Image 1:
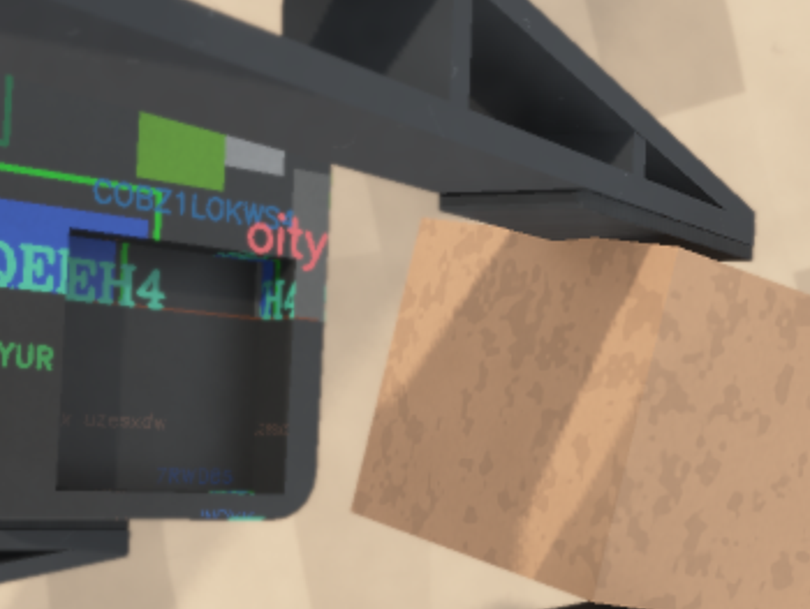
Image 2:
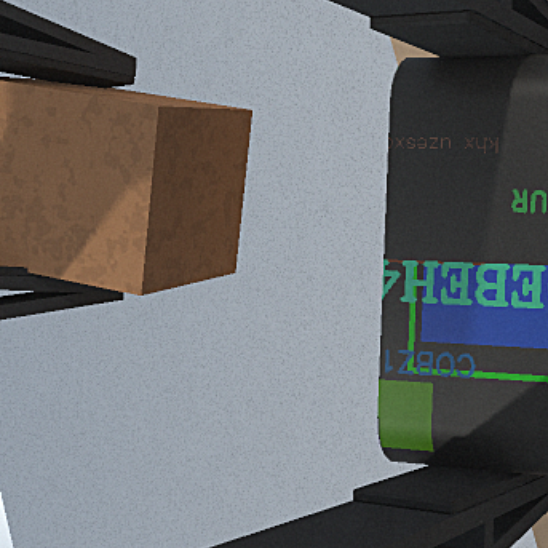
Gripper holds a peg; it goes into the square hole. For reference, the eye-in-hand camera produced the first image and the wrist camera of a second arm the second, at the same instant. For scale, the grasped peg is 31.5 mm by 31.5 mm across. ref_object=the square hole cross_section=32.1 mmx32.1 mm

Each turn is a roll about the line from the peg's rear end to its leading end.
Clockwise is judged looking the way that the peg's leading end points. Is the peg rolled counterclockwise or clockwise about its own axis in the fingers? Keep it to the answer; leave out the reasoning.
clockwise
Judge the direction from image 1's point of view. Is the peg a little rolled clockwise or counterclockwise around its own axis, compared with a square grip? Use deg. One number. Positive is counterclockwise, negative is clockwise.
-9
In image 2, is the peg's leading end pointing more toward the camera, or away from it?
toward
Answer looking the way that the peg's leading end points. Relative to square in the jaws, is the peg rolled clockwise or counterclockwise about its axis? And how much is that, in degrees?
9° clockwise
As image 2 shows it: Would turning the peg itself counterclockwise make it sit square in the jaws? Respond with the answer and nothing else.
no
